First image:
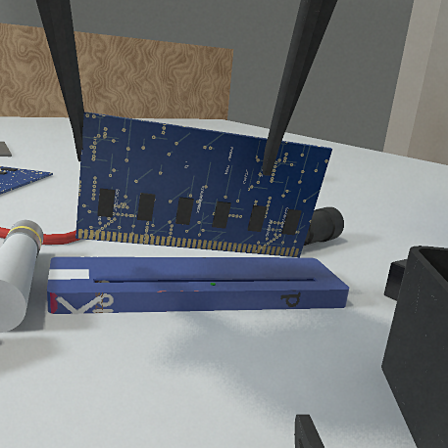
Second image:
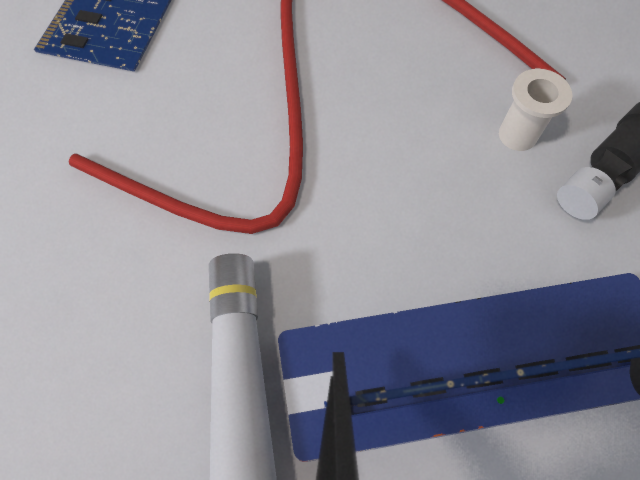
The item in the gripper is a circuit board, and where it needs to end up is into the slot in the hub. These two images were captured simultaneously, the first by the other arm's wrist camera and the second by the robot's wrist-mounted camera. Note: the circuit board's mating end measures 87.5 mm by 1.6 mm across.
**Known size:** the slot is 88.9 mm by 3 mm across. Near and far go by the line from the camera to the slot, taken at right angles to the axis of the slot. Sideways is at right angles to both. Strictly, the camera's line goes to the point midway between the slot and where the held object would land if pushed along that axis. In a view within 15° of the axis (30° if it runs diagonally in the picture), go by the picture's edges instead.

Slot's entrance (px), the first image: [210, 279]
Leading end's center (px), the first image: [193, 247]
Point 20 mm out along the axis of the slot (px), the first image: [214, 231]
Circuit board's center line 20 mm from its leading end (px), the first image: [202, 198]
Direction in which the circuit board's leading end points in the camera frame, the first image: [-0.19, 0.85, 0.50]
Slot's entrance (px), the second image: [495, 383]
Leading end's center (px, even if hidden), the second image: [482, 378]
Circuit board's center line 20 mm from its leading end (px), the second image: [515, 373]
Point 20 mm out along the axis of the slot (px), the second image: [518, 369]
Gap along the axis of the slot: 13.0 mm
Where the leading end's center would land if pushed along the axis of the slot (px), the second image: [470, 386]
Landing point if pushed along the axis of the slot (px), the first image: [191, 279]
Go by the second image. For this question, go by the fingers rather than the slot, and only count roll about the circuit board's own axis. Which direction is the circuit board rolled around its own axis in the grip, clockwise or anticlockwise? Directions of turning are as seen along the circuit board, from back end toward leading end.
Anticlockwise
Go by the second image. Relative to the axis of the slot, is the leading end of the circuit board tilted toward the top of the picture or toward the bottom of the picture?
Up
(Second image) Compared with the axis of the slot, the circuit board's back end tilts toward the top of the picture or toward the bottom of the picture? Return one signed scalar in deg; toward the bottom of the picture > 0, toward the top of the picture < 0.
+8.8
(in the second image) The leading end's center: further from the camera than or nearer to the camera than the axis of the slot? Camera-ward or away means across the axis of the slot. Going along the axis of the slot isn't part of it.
Nearer
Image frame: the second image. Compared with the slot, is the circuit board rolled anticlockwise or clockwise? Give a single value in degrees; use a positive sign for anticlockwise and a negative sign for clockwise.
-0.4
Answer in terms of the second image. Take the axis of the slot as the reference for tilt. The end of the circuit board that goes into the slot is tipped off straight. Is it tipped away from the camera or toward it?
toward
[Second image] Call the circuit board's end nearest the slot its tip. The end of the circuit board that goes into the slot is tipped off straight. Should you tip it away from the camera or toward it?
away
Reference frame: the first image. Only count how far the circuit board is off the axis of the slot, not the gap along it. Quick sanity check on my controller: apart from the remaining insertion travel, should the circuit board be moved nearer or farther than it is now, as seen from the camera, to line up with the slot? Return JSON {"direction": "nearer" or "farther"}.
{"direction": "farther"}
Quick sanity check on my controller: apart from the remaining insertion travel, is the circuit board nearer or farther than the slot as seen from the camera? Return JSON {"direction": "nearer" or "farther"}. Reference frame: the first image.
{"direction": "nearer"}
